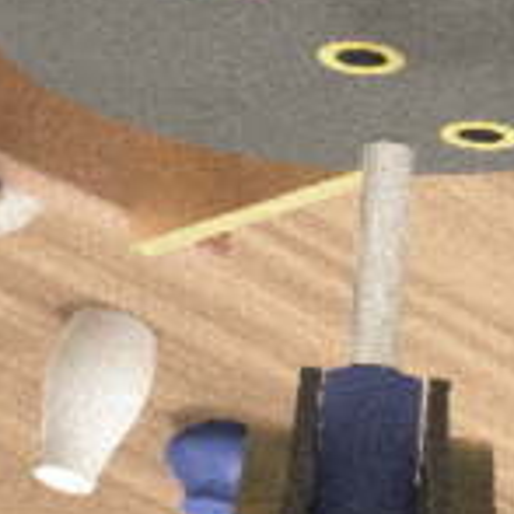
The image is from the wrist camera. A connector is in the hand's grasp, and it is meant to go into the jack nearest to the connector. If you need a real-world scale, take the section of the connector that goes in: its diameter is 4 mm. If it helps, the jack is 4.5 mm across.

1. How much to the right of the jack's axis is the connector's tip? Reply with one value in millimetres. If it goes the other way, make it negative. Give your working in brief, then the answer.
Tip at x=389, y=141, jack at x=361, y=57
Gap along the axis ≈ 6.8 mm
Pushed straight in, it lands at x=395, y=61
Its miss has a component of 34.4 px to the right
Scale that way ≈ 12.23 px/mm
Offset = 34.4 / 12.23 = 2.8 mm
So: 2.8

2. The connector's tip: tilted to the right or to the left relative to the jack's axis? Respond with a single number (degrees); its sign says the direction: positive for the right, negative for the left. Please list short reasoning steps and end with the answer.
Tip at x=389, y=141
20 mm back along its center line: x=371, y=404
If it were straight, that would be at x=369, y=402
The difference has a component of 2.1 px to the right
At about 13.47 px/mm, that's 2.1 / 13.47 = 0.2 mm
Its tail end leans asin(0.2 / 20) = 1° that way, so its tip points to the left
So: -1
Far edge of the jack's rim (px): x=360, y=67
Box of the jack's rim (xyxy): [333, 47, 388, 67]
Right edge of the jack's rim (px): x=388, y=60
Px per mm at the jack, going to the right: 12.2
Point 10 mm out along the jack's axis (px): x=351, y=177
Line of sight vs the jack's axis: 69°
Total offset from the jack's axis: 2.8 mm
